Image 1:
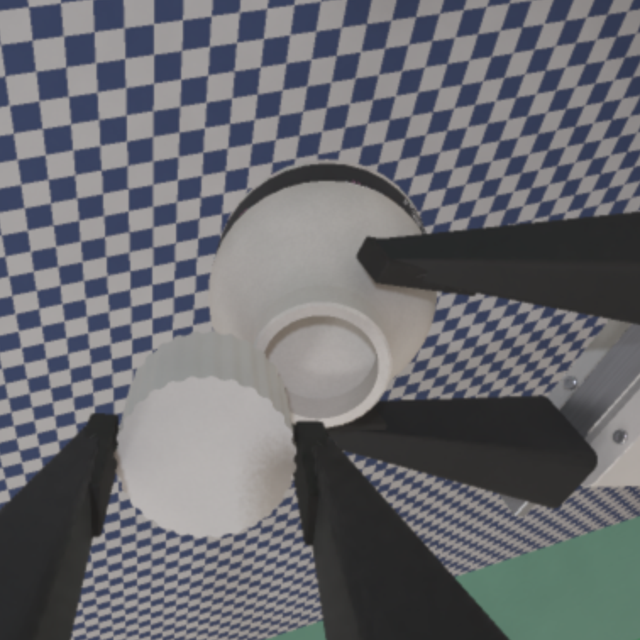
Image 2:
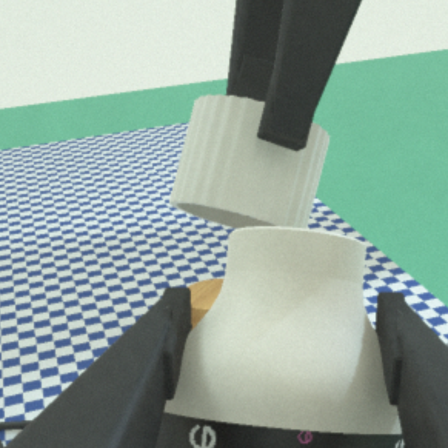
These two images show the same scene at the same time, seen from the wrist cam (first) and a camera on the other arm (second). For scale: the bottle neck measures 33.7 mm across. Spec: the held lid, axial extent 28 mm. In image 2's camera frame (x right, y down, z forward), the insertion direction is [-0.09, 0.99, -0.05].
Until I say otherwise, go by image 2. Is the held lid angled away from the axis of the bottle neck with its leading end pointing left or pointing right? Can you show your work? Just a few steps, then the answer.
Leading end at (236,221)
20 mm back along its center line: (254,151)
If it were straight, that would be at (243,149)
The difference has a component of 11.3 px right
At about 3.63 px/mm, that's 11.3 / 3.63 = 3.1 mm
Its back end leans asin(3.1 / 20) = 9° that way, so its leading end points left
Answer: Left
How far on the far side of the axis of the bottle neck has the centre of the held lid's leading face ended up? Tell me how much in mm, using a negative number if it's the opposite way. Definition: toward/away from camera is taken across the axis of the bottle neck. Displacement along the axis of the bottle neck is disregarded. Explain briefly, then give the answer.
Image 2: leading end at (236,221), bottle neck at (297,239)
Image 1: leading end at (207,407), bottle neck at (319,369)
Let g be the gap along the axis, d the offset away from image 2's camera, and s the offset to the right in image 2
s ≈ -16.1 mm
In image 2 it looks 3.4 mm out along the axis: 0.99 g - 0.16 d - 0.01 s = 3.4
In image 1 it looks -26.5 mm across the axis (right is positive): -0.92 d + 0.39 s = -26.5
Solving: g = 6.8 mm, d = 22.0 mm
Answer: 22.0
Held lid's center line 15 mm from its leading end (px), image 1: (206,434)
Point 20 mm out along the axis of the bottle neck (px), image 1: (318,412)
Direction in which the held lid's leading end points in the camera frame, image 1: [0.03, -0.48, 0.88]
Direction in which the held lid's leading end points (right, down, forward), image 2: [-0.25, 0.97, 0.00]
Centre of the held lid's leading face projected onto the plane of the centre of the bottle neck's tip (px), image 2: (234,246)
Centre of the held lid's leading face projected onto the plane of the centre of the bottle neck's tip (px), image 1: (210,392)
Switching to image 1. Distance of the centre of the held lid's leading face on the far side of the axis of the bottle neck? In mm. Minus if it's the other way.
9.9
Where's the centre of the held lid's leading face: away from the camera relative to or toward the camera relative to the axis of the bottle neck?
Away
